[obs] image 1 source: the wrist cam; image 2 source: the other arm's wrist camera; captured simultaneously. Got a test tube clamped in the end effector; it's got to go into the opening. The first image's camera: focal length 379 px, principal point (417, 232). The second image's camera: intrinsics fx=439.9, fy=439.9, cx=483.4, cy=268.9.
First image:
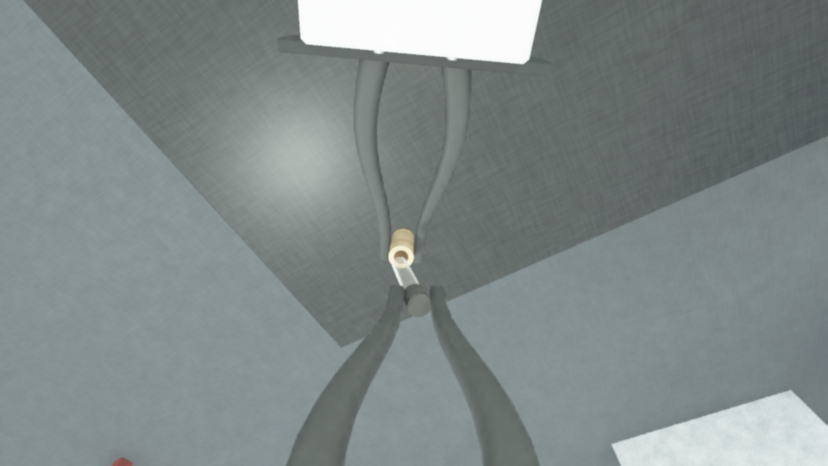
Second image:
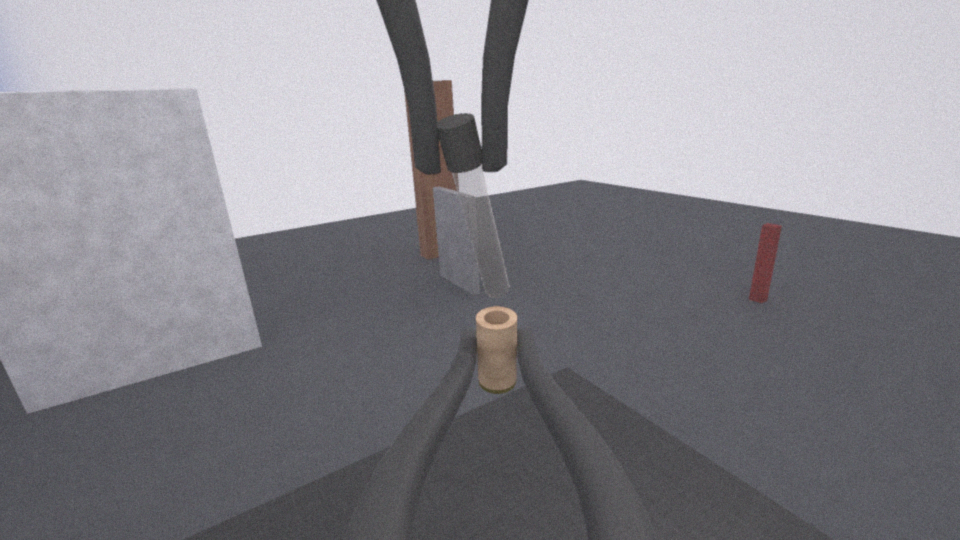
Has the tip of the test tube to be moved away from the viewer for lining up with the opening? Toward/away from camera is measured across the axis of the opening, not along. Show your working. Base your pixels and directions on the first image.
The first image: tip at (399, 263), opening at (401, 257)
The second image: tip at (497, 290), opening at (496, 317)
Let g be the gap along the axis, d the offset away from the first image's camera, and s the offset to the right in the first image
s ≈ -0.6 mm
In the first image it looks 3.9 mm out along the axis: 0.45 g + 0.89 d = 3.9
In the second image it looks 9.7 mm out along the axis: 0.84 g + 0.55 d + 0.02 s = 9.7
Solving: g = 13.0 mm, d = -2.2 mm
So: yes
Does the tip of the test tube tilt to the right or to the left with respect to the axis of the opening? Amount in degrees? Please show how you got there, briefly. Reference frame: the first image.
Tip at (399, 263)
50 mm back along its center line: (414, 295)
If it were straight, that would be at (393, 312)
The difference has a component of 18.6 px to the right
At about 2.11 px/mm, that's 18.6 / 2.11 = 8.8 mm
Its back end leans asin(8.8 / 50) = 10° that way, so its tip points to the left
So: 10 degrees left
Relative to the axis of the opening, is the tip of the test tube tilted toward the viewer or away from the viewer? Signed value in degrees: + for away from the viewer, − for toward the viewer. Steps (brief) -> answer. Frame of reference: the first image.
Tip at (399, 263)
50 mm back along its center line: (414, 295)
If it were straight, that would be at (393, 312)
The difference has a component of 17.0 px toward the viewer
At about 1.79 px/mm, that's 17.0 / 1.79 = 9.5 mm
Its back end leans asin(9.5 / 50) = 11° that way, so its tip points away from the viewer
So: 11
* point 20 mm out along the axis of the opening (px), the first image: (399, 272)
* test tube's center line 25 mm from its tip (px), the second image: (483, 232)
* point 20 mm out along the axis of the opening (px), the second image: (495, 270)
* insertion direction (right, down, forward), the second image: [0.02, 0.89, 0.45]
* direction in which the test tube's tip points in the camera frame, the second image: [0.21, 0.78, 0.60]
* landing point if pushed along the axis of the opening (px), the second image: (497, 320)
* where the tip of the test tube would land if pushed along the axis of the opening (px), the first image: (400, 254)
